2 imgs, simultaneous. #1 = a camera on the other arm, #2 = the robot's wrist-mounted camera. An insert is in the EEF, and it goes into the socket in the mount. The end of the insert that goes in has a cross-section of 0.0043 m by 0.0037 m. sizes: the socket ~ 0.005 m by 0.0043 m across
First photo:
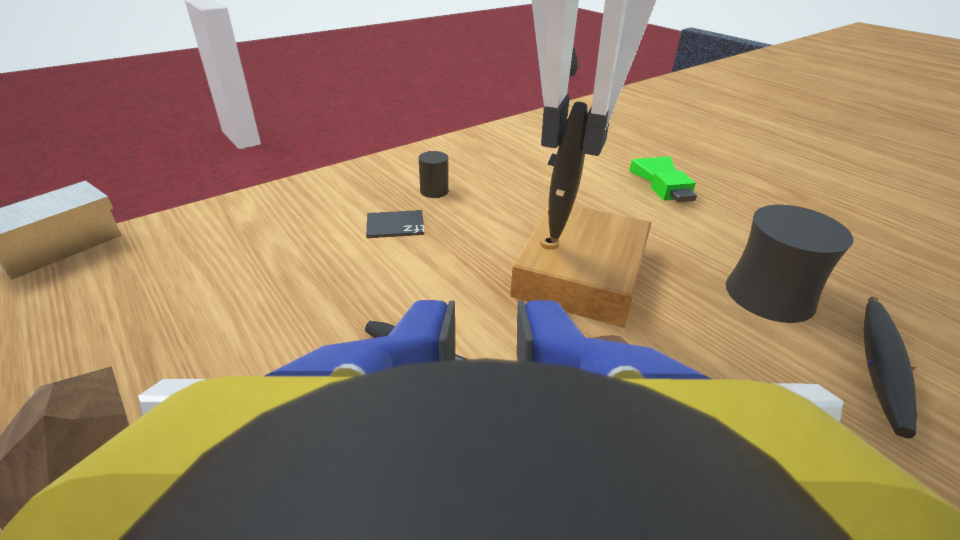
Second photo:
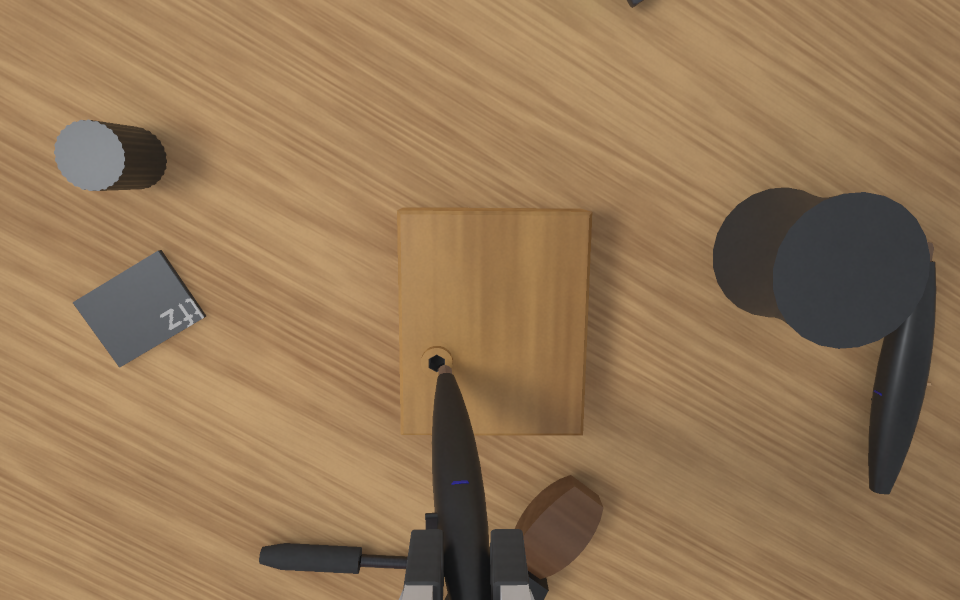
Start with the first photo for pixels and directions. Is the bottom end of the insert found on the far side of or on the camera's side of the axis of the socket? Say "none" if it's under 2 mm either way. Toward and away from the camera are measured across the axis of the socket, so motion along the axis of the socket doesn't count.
none
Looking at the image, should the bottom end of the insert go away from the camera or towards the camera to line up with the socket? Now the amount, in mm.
1.5 mm away
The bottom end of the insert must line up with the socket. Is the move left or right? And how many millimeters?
2.0 mm left
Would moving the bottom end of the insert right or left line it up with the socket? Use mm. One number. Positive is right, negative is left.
-2.0
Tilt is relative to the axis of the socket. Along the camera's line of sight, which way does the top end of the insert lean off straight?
Toward the camera
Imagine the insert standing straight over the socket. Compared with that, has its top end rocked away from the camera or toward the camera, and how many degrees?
Toward the camera, 22.0 degrees.
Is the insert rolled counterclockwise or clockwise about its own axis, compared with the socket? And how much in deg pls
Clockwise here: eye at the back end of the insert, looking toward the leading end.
0.0 degrees
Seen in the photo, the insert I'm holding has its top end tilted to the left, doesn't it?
No
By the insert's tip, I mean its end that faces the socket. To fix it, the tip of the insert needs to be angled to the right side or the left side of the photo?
It needs to be angled to the right side.
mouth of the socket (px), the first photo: [550, 240]
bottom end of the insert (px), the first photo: [554, 240]
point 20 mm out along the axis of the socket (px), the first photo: [554, 203]
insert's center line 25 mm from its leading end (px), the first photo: [560, 207]
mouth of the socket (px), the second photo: [436, 363]
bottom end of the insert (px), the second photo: [444, 368]
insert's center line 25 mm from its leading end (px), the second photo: [451, 431]
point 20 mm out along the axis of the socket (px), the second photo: [432, 386]
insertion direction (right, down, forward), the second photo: [-0.02, -0.19, 0.98]
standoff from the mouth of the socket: 1.3 mm
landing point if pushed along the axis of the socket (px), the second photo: [444, 367]
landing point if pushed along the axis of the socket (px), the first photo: [554, 242]
